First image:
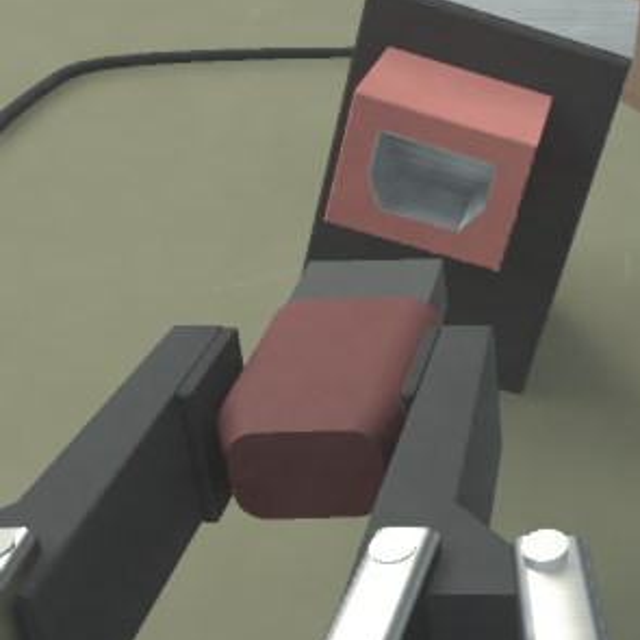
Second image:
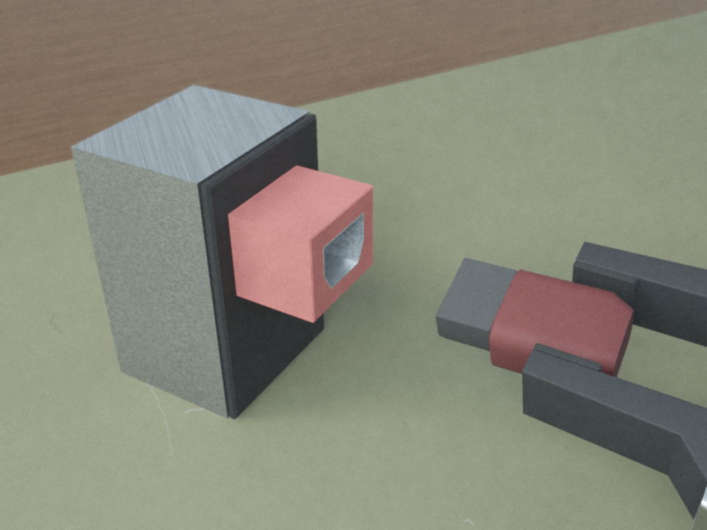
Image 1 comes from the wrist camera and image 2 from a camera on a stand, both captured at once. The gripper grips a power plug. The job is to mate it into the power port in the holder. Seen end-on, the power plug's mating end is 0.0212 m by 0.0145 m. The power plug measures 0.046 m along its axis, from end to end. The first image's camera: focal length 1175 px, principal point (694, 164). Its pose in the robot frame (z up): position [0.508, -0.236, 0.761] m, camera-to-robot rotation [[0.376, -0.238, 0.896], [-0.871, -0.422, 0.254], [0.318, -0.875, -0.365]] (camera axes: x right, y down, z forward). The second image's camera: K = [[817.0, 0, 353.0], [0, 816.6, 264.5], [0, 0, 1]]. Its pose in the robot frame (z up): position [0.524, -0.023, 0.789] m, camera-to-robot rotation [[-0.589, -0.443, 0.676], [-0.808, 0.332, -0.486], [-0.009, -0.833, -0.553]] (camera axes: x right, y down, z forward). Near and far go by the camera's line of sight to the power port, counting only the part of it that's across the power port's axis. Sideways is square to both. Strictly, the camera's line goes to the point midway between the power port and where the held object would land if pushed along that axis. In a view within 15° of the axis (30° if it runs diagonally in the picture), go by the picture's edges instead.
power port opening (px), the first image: (428, 184)
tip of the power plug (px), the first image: (381, 299)
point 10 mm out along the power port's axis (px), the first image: (417, 206)
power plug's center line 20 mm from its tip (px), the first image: (354, 364)
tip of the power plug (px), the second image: (452, 302)
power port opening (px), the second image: (344, 253)
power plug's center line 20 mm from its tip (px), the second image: (522, 321)
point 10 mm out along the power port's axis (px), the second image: (374, 262)
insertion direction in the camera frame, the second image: [-0.87, -0.27, 0.42]
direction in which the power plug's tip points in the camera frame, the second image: [-0.88, -0.23, 0.41]
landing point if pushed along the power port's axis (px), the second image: (345, 268)
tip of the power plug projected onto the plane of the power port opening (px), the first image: (424, 210)
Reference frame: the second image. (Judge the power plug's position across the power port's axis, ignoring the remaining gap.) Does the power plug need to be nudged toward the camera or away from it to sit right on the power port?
Toward it
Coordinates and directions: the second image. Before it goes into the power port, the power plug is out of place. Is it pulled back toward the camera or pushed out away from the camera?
Pushed out
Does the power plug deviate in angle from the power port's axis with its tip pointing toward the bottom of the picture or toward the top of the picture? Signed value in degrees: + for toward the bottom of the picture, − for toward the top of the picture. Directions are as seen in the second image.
2
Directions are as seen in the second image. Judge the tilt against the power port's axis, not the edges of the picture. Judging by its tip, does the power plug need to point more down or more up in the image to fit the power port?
up
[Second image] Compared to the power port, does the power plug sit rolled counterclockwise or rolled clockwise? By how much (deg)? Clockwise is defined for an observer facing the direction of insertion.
19 deg counterclockwise
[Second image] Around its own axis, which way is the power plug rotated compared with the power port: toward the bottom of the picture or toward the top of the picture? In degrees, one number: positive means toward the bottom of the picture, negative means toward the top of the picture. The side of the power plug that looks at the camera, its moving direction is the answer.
19
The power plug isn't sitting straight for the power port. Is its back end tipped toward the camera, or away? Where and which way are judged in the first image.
Toward
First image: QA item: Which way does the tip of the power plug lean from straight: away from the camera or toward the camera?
The tip leans 2° away from the camera.
